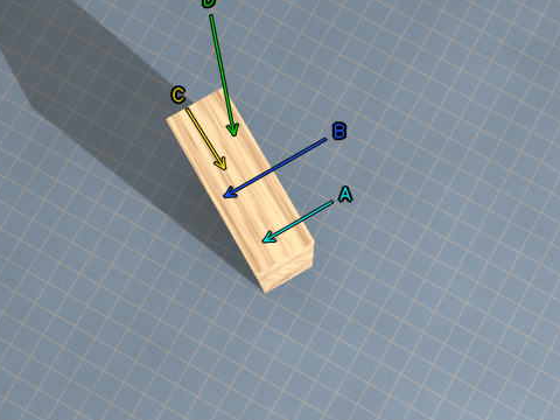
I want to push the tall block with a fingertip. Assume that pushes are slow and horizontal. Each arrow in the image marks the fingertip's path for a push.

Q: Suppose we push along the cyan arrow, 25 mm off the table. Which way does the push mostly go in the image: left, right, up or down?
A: left

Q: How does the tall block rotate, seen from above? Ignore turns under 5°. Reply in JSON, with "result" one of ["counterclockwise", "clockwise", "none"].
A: {"result": "clockwise"}
